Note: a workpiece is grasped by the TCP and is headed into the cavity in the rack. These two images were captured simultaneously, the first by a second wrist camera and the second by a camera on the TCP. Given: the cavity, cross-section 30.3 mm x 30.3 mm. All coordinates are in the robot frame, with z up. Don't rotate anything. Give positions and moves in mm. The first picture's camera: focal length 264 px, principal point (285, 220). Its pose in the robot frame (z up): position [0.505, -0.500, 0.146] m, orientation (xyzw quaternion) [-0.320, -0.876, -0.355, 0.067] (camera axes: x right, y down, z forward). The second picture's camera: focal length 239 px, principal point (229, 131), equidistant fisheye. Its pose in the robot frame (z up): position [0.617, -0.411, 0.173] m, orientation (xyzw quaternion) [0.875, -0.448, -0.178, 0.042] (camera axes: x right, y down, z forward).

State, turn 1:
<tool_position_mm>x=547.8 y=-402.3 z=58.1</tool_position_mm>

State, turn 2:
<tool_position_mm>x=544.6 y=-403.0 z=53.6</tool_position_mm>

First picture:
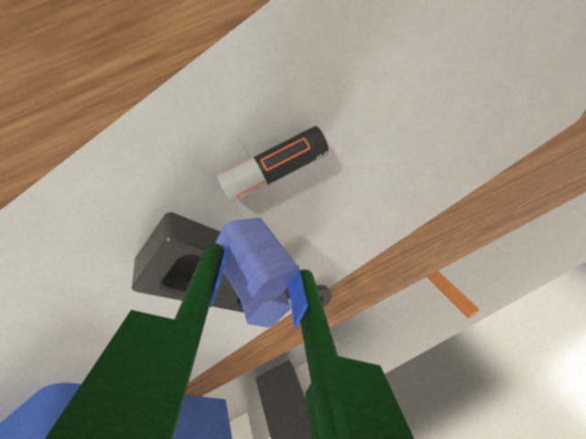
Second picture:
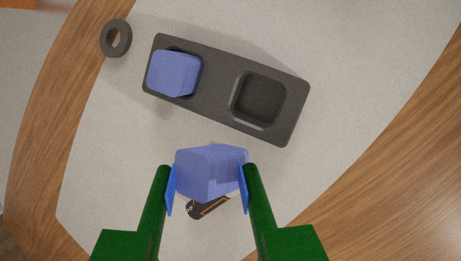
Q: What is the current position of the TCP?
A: x=544.6 y=-403.0 z=53.6
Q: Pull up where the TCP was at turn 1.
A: x=547.8 y=-402.3 z=58.1
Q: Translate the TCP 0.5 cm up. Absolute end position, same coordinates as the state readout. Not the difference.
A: x=544.6 y=-403.0 z=58.6
